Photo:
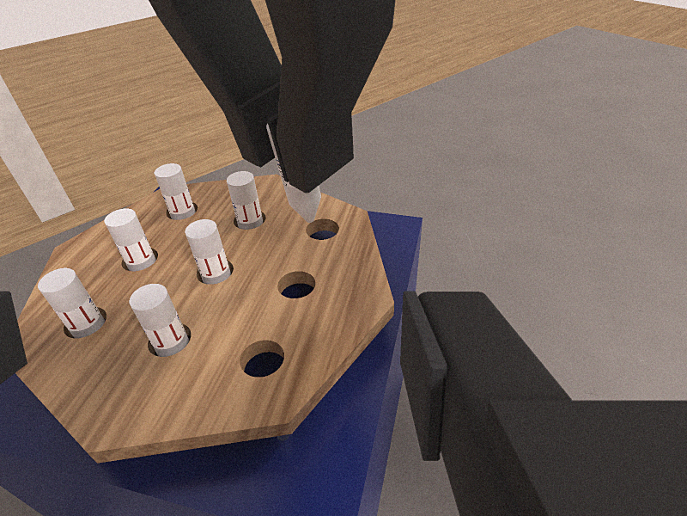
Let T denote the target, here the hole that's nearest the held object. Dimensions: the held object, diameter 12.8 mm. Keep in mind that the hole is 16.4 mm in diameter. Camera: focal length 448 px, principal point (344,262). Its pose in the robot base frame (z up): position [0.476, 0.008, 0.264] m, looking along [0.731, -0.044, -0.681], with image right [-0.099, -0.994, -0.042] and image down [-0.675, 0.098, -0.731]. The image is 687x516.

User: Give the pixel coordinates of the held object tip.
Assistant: (310,219)
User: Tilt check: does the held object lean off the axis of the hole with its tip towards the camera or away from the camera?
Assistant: Away
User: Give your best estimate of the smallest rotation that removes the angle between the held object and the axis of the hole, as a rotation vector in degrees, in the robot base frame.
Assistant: [6, 6, 0]
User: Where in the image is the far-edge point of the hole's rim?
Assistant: (295,271)
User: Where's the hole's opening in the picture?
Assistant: (296,284)
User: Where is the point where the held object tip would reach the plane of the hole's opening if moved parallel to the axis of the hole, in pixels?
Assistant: (316,269)
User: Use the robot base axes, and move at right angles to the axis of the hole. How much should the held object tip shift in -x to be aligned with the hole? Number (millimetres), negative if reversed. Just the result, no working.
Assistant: 8.1
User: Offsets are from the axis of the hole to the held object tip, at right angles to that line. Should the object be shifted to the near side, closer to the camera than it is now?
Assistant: Yes
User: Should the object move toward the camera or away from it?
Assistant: toward
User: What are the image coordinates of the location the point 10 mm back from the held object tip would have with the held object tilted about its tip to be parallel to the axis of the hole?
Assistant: (307,199)
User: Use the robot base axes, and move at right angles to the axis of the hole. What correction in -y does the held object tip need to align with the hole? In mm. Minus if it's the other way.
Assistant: -8.9
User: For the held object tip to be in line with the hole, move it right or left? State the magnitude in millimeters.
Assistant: Left, 9.3 mm
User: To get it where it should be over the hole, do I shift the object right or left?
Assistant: left
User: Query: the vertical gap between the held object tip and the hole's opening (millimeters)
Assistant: 27.5 mm
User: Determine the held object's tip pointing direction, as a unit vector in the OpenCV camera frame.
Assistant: [0.13, 0.65, 0.75]
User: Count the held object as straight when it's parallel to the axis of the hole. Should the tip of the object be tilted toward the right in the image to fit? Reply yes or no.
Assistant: no
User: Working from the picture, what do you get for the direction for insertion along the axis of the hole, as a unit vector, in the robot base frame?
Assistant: [0.00, 0.00, -1.00]
